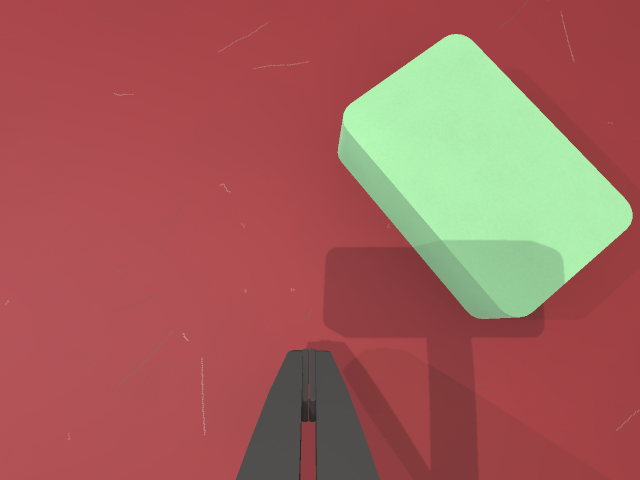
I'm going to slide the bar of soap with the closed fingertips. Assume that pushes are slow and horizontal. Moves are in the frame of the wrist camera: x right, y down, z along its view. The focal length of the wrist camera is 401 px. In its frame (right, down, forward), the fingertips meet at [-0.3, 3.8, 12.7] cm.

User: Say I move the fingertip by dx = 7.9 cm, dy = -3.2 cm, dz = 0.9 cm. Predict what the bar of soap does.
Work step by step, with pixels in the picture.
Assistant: The push goes from [309, 359] to [541, 257].
In the picture, it goes mostly right.
The center of mass is at [469, 178]. Projected to the push's height, it's at [475, 173].
The push's line passes below the center of mass.
Pushing right, below the center of mass, turns it counterclockwise.
Answer: It slides, and turns counterclockwise by about 30° (seen from above).
